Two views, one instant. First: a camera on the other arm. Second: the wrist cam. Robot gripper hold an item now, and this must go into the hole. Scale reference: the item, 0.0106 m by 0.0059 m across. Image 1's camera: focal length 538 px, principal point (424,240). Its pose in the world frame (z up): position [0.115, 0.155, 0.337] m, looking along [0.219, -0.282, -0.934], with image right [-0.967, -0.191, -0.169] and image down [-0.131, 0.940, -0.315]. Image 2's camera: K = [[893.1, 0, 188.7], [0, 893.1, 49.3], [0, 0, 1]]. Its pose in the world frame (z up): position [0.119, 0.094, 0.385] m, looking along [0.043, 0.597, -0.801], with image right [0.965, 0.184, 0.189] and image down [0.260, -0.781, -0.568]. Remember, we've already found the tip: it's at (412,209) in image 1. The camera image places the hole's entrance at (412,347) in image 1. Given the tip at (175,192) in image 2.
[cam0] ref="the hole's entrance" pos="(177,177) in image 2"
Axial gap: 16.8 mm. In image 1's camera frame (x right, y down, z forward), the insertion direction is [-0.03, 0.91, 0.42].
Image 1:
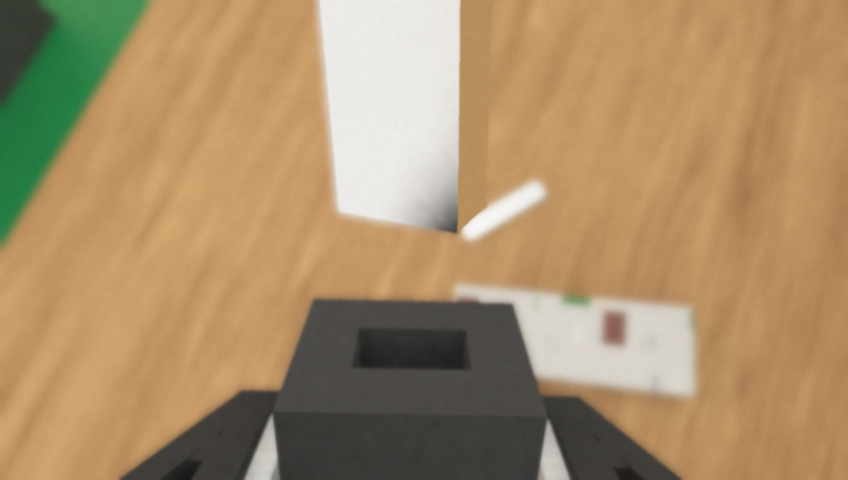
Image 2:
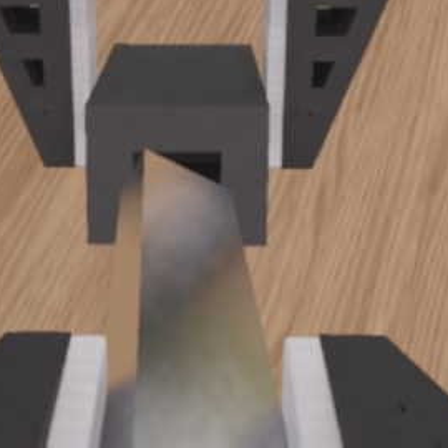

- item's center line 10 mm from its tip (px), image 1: (409,84)
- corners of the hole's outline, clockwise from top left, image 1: (359,327), (466,330), (471,370), (351,368)
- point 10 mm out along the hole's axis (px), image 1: (414,260)
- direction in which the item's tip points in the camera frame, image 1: [0.02, 0.91, 0.42]
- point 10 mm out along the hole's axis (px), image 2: (175,205)
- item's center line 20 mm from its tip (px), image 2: (180,271)
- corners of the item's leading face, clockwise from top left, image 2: (144,148), (230,190), (205,234), (120,194)
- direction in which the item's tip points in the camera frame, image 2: [-0.04, -0.19, 0.98]
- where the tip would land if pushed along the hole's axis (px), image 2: (178,146)
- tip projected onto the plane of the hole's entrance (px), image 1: (409,374)
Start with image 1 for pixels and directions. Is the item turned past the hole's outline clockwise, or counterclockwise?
clockwise
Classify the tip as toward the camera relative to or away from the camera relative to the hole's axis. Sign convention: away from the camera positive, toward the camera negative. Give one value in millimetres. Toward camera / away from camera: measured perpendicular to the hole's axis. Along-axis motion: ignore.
-4
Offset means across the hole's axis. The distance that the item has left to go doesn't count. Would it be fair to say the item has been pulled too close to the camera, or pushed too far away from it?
pulled
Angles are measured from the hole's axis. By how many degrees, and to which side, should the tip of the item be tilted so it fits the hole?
3° to the left
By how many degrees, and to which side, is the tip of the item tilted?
3° to the right
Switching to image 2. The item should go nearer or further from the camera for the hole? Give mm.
Further, 4 mm.
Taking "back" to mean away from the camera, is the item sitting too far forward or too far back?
too far forward
